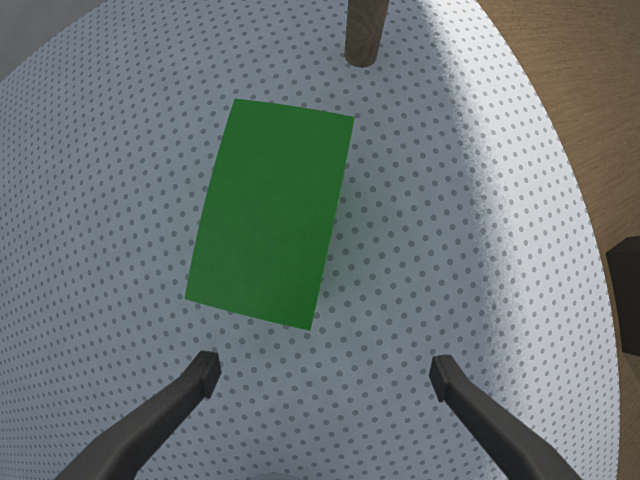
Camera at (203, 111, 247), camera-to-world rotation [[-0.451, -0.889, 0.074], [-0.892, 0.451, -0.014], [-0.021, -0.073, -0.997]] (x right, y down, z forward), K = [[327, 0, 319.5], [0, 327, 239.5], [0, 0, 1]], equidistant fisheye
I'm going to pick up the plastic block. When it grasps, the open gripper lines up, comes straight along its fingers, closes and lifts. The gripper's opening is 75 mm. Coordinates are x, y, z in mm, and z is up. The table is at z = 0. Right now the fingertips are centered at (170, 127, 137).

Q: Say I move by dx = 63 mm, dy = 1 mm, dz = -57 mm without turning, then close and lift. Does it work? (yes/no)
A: yes

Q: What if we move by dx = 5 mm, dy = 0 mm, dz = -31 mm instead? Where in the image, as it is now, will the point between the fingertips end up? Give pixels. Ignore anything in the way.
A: (320, 336)

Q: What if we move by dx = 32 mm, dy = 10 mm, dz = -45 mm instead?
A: (277, 290)

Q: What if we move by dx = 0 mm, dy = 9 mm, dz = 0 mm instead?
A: (303, 378)

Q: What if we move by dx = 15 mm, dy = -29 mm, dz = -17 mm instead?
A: (375, 288)

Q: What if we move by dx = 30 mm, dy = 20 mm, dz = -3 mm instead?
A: (237, 315)

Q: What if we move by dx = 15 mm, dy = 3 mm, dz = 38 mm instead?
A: (282, 369)

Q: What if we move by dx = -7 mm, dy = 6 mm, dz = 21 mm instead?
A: (316, 419)

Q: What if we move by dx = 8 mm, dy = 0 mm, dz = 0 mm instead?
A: (315, 349)
